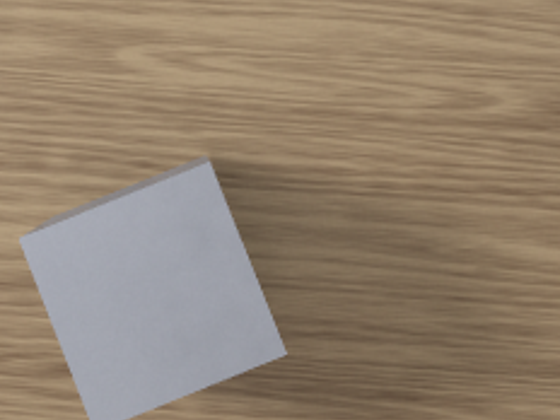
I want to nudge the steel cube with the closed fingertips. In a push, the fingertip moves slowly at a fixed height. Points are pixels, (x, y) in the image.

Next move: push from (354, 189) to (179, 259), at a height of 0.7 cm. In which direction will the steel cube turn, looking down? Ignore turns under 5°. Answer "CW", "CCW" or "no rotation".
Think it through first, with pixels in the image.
In the image, it goes mostly left.
The center of mass is at (156, 278). Projected to the push's height, it's at (159, 266).
The push's line passes through the center of mass.
Pushing left, through the center of mass, slides it with almost no turn.
Answer: no rotation
